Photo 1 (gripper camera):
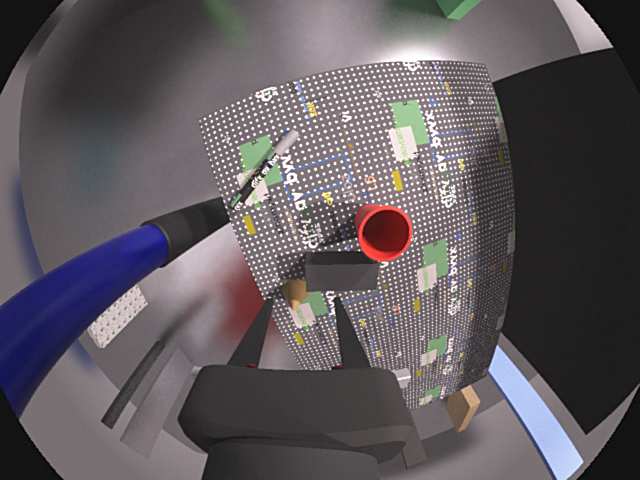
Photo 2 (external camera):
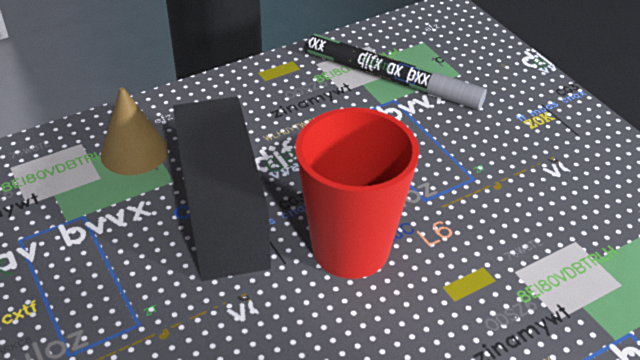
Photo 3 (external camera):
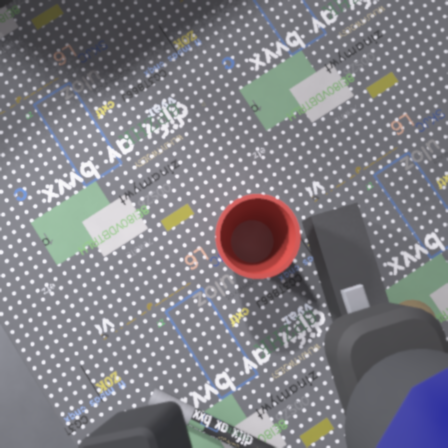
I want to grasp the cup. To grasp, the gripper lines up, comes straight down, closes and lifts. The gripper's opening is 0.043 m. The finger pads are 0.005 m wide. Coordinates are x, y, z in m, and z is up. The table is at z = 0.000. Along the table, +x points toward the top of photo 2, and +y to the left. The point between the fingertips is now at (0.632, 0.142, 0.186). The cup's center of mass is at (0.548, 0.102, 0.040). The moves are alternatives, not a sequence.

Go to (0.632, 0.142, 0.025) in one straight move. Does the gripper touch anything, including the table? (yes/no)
no

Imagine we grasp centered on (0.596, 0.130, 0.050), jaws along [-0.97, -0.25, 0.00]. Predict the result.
A finger hits the cup on the way in.

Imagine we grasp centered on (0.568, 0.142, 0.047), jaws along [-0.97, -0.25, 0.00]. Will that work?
No

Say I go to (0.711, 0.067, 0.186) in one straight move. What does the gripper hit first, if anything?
Nothing

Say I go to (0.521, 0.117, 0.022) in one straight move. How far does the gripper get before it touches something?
About 0.145 m

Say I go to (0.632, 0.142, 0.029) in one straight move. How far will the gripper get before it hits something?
All the way

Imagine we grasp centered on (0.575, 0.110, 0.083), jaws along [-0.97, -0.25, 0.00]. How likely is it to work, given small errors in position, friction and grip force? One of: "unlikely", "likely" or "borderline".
borderline
